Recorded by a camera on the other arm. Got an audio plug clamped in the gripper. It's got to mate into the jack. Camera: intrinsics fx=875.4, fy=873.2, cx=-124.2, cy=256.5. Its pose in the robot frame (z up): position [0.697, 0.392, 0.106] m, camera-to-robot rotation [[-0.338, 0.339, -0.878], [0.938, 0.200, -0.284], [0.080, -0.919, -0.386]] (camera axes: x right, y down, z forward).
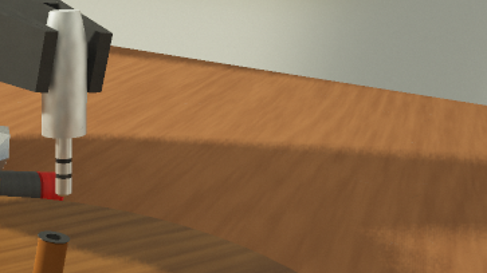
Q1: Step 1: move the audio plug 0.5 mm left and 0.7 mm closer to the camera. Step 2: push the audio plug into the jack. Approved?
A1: No. That move goes the wrong way. Tilt the audio plug's back end 9° right, pivoting on its tip. Move the audio plug 0.5 mm left and 0.7 mm farther from the camera. Then guide it straight in.
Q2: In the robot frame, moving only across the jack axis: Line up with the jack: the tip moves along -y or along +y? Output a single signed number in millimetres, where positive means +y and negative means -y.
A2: -0.6
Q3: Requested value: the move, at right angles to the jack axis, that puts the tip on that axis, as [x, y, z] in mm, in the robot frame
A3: [-0.6, -0.6, 0.0]
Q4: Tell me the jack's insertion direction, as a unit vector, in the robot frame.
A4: [0.00, 0.00, -1.00]
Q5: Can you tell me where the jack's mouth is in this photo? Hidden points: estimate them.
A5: [53, 237]
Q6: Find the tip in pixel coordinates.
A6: [63, 195]
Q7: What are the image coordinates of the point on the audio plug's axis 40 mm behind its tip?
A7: [64, 11]
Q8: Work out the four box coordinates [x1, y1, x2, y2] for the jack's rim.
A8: [45, 234, 62, 240]
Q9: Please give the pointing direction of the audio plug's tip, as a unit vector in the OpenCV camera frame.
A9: [0.07, 0.94, 0.34]
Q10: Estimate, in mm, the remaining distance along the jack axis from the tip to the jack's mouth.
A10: 10.5 mm
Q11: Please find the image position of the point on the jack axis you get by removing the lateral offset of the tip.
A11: [61, 193]
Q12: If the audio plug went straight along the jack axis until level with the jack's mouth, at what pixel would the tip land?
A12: [56, 238]
